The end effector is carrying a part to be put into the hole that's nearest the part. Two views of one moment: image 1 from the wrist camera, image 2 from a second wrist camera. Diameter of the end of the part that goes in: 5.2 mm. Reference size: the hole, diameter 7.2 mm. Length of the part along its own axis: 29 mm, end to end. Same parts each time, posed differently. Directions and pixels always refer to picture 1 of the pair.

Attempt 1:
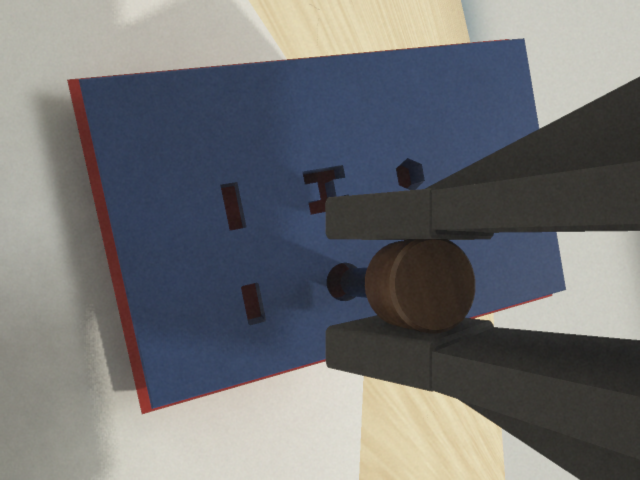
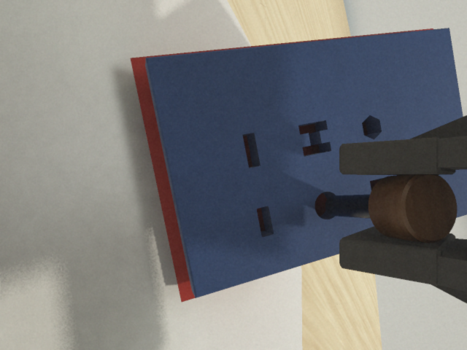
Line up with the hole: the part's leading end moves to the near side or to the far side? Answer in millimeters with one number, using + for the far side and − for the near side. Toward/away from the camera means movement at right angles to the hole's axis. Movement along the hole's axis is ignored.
-1.4
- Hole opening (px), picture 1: (344, 281)
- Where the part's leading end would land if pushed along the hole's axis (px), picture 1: (352, 281)
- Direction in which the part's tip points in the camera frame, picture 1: [-0.28, 0.07, 0.96]

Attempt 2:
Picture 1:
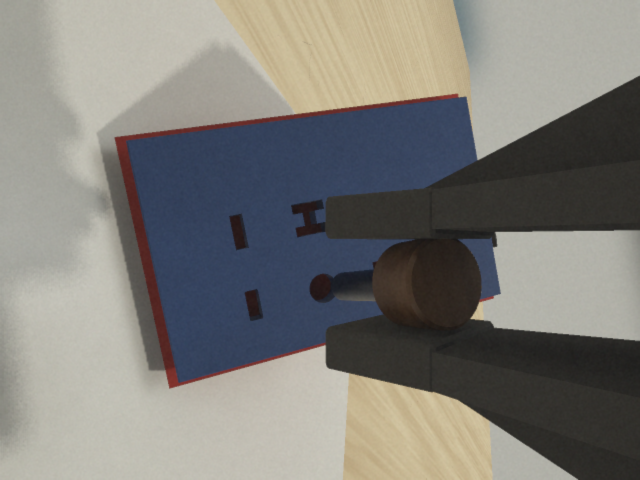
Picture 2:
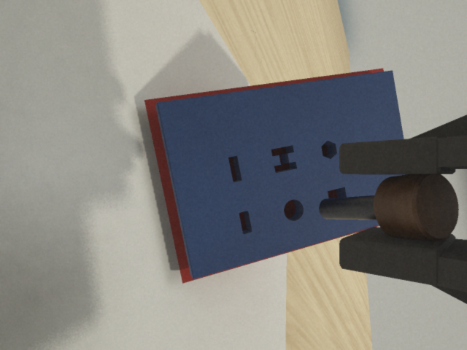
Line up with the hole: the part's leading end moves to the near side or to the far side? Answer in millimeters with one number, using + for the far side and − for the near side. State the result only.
4.8
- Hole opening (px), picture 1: (323, 288)
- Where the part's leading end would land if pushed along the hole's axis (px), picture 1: (307, 276)
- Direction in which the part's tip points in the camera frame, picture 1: [-0.41, 0.10, 0.91]

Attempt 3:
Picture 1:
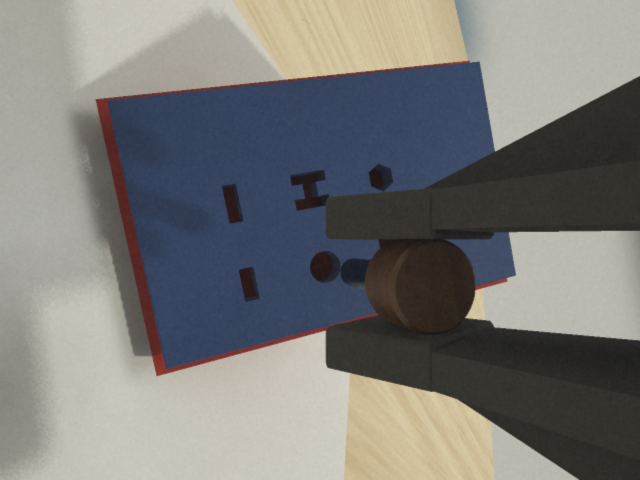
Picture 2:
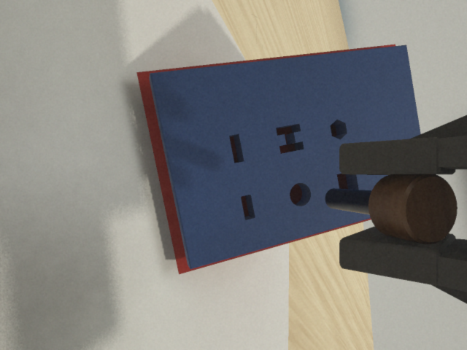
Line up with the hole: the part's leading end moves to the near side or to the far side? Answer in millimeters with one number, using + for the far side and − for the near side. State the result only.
0.0
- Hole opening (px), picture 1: (325, 266)
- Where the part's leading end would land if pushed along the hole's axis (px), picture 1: (325, 267)
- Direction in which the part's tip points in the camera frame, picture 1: [-0.28, 0.00, 0.96]

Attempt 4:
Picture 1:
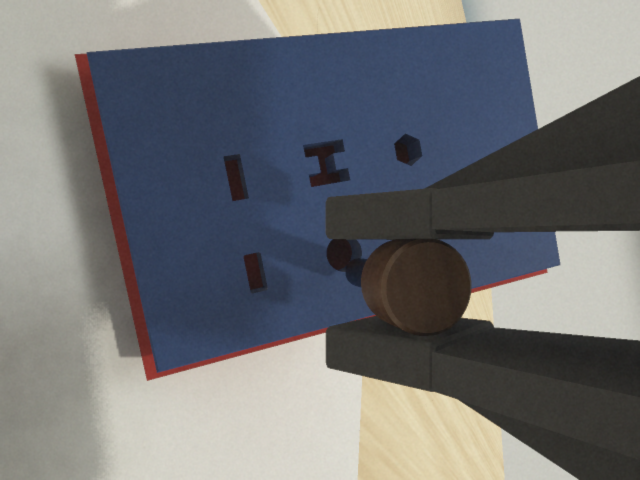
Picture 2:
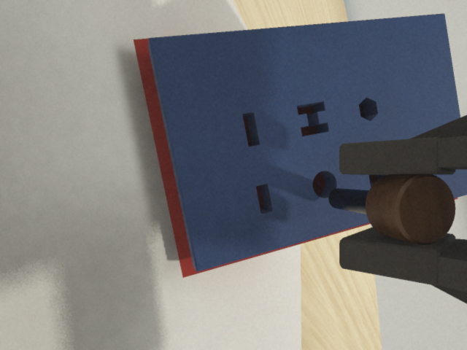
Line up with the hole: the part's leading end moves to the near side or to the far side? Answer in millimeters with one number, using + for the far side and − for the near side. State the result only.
-2.1
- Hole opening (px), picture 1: (344, 253)
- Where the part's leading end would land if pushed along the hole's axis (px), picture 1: (352, 271)
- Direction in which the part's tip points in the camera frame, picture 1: [-0.21, 0.00, 0.98]

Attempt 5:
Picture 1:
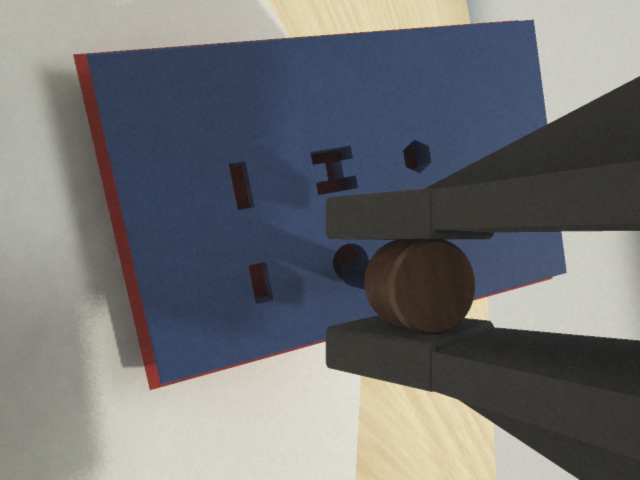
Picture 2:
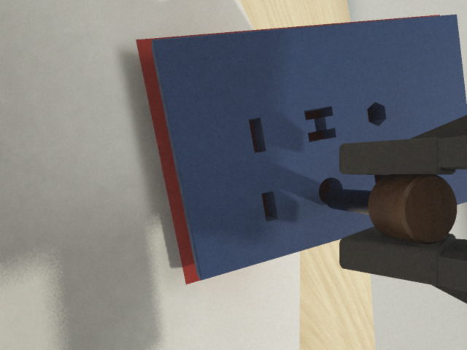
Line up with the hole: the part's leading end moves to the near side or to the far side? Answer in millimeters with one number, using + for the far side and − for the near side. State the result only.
-0.6
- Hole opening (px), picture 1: (350, 262)
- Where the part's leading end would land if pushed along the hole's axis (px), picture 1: (351, 271)
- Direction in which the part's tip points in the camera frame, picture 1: [-0.28, 0.00, 0.96]

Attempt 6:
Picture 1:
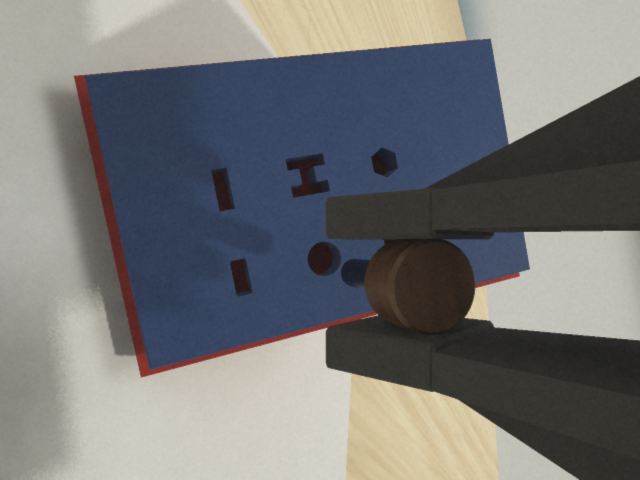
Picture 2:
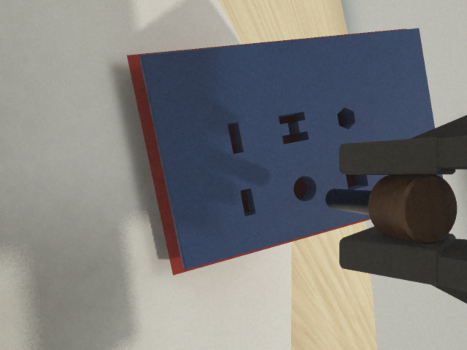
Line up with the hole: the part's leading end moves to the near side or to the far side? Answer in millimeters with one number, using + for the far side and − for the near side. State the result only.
-3.0
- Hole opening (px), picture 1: (324, 258)
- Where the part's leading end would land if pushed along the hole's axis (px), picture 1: (336, 269)
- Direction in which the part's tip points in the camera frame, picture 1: [-0.28, 0.00, 0.96]
